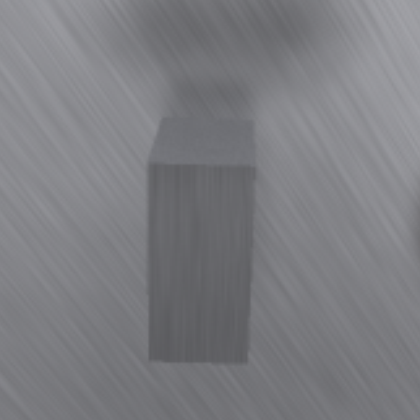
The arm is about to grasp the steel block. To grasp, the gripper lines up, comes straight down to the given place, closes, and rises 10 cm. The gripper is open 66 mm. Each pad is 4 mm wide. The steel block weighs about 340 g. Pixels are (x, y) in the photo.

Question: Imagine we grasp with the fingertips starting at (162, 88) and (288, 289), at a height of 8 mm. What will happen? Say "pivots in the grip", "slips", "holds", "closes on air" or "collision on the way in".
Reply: slips
